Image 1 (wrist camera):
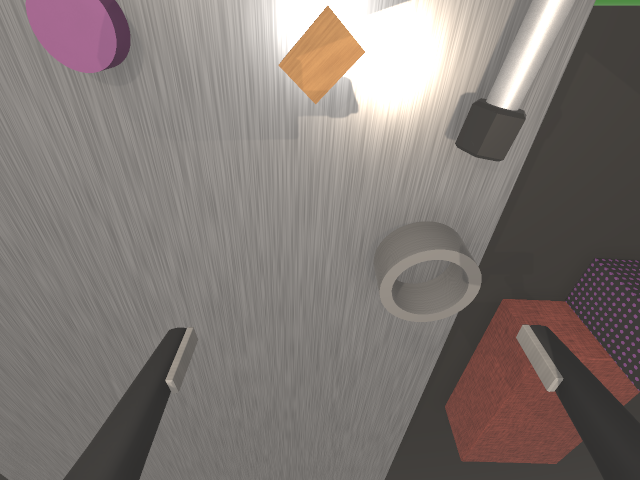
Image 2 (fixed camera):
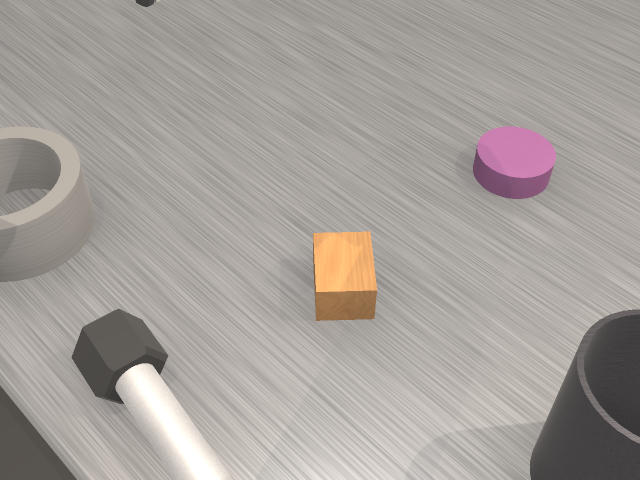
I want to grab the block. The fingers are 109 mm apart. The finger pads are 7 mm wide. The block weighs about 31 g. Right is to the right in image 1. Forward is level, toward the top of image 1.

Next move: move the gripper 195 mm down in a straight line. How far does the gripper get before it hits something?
All the way
